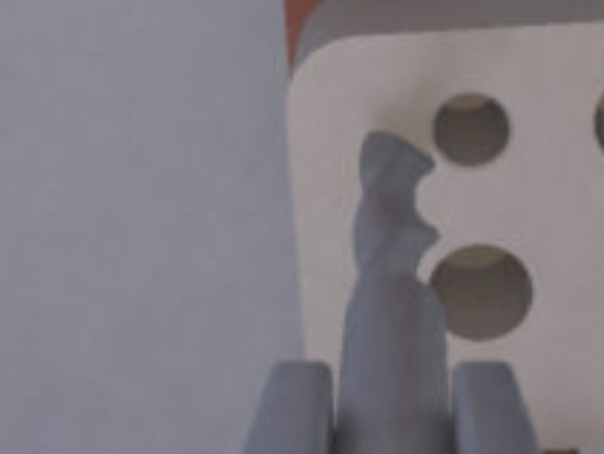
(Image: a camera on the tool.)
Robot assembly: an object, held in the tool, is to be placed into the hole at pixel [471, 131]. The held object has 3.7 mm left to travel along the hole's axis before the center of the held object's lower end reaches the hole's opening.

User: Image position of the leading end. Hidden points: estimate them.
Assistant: (397, 153)
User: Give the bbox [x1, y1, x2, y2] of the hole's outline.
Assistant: [432, 94, 510, 167]
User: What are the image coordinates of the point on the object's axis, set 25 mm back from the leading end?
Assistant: (396, 214)
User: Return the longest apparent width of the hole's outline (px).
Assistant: 78
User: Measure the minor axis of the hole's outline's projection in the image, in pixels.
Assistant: 73
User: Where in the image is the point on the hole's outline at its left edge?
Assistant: (432, 133)
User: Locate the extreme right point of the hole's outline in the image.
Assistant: (510, 129)
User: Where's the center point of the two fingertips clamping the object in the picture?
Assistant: (392, 415)
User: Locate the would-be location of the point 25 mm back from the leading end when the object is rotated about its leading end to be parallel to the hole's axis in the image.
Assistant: (397, 223)
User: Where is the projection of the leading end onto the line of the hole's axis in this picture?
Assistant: (472, 140)
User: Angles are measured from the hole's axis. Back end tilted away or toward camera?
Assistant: toward
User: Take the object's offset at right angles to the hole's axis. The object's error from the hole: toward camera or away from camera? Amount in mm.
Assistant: Away from camera, 1 mm.
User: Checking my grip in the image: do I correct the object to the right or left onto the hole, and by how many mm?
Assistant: Right, 11 mm
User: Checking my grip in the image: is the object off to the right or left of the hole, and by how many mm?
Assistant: Left, 11 mm
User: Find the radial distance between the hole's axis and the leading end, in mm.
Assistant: 11
